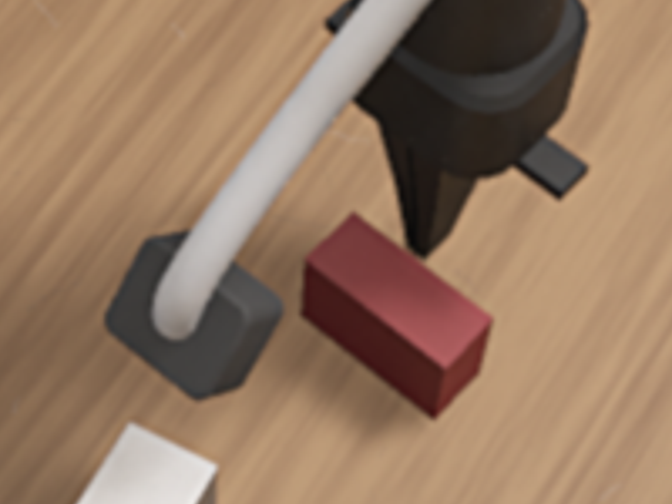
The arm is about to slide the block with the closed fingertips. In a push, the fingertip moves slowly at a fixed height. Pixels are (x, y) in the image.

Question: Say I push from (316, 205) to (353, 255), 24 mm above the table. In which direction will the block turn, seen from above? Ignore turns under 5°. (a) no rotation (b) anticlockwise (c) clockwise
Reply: a
